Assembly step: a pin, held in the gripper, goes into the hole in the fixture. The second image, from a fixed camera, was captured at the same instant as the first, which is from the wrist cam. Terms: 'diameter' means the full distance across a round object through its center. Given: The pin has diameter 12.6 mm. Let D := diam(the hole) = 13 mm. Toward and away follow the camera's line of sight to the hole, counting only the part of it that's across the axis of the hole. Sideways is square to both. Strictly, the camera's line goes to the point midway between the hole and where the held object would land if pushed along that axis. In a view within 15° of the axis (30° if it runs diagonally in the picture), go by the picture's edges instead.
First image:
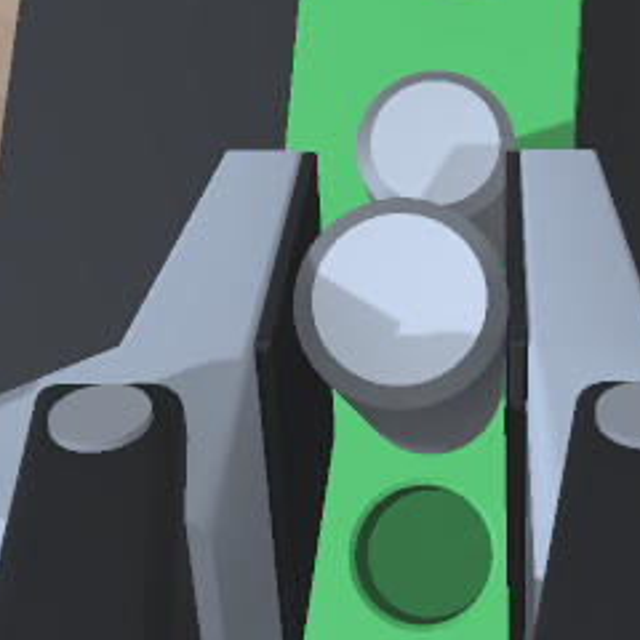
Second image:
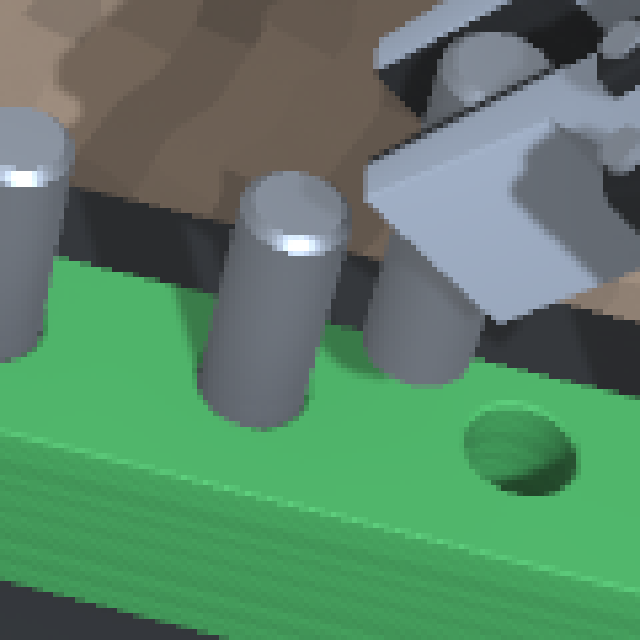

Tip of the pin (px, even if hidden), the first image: (431, 384)
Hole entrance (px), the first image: (423, 554)
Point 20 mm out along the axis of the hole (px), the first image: (412, 555)
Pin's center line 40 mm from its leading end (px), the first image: (405, 314)
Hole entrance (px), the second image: (521, 448)
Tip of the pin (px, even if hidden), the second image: (414, 351)
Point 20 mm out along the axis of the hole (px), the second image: (561, 335)
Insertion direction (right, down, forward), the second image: [-0.07, 0.74, 0.67]
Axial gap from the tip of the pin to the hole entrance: 11.5 mm
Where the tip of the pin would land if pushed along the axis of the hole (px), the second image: (395, 415)
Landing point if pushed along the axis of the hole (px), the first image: (436, 396)
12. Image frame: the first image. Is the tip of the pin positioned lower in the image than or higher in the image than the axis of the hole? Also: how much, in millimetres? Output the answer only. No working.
Higher, 14.8 mm
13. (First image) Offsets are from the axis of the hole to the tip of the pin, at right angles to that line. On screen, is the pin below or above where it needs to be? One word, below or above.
above
